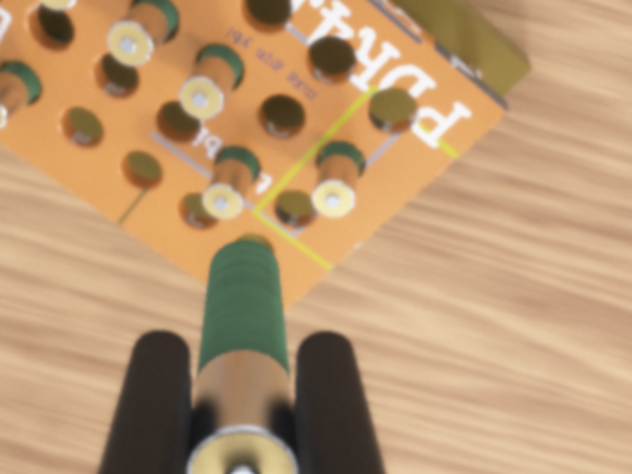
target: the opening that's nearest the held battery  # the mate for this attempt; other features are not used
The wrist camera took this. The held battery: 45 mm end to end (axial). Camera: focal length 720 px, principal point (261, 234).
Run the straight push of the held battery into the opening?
No. Tilt the held battery's tail end 8 deg to the left and 15 deg further from the camera, pivoting on its tip. Move the held battery 3.6 mm to the right. Then guide it straight in.
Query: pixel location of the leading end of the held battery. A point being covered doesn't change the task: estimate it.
(244, 271)
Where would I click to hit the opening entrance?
(330, 60)
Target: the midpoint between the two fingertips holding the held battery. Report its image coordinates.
(243, 406)
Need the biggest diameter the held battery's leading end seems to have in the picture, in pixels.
68 px
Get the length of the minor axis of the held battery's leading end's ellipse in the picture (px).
61 px
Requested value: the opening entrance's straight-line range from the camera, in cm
18.2 cm
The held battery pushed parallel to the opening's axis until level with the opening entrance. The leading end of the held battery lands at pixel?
(316, 57)
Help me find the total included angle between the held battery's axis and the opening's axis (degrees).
17 deg
